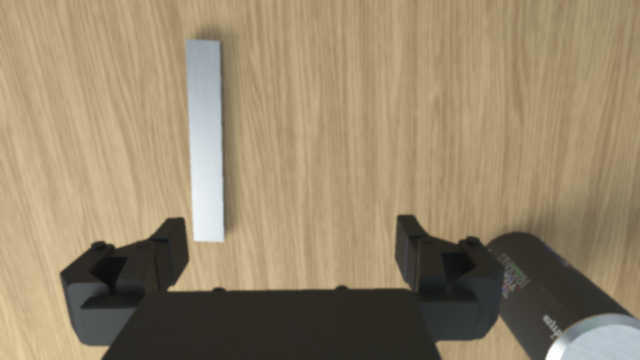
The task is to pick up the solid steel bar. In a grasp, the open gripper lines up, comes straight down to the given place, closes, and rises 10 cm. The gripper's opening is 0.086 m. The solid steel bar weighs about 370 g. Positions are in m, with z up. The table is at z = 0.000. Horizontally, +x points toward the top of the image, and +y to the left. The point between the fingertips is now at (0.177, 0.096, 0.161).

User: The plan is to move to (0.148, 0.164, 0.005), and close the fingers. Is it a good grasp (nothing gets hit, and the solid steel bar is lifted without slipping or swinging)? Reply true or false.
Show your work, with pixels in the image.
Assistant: Open fingertips: (164, 186) and (271, 185)
Their height above the table: 0.005 m
Way in: clear.
The fingers overlap it by 0.008 m from their tips.
Width at the pads: 0.024 m
Once gripped, the pads press on it head-on.
Weight: about 370 g
Center of mass: (207, 146), 0.033 m horizontally from the middle of where it's gripped
The pads can hold that.
Answer: true

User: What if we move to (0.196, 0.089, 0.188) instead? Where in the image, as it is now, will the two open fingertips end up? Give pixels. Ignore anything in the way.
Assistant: (179, 221) and (434, 218)
